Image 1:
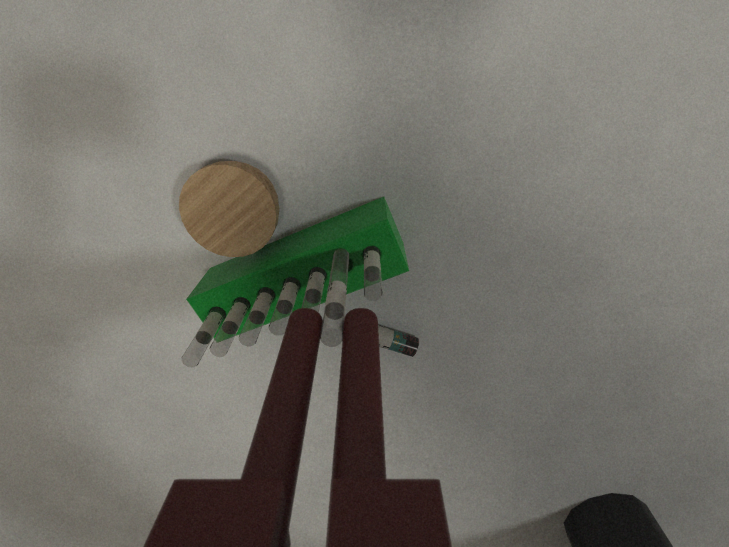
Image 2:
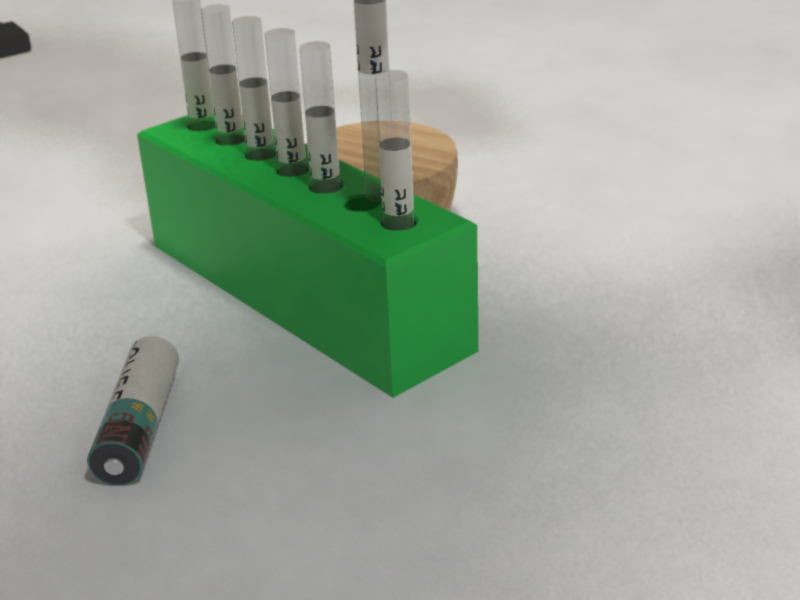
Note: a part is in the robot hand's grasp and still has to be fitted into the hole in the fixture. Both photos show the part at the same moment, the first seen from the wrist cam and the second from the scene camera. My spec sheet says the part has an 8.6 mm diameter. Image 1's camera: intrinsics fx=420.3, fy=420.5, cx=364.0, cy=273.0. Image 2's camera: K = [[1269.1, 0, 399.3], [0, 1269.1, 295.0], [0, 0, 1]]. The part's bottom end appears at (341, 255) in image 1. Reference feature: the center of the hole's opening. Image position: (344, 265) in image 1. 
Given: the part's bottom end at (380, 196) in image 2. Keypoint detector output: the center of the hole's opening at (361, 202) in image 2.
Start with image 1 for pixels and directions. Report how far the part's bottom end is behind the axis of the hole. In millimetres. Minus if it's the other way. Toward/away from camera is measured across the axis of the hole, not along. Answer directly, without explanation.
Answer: -6.1
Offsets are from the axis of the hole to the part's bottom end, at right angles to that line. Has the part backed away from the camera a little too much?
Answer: No
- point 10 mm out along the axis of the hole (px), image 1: (343, 273)
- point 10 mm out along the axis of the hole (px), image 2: (359, 171)
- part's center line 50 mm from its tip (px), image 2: (371, 29)
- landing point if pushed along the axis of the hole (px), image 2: (380, 196)
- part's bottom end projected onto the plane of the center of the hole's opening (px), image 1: (341, 254)
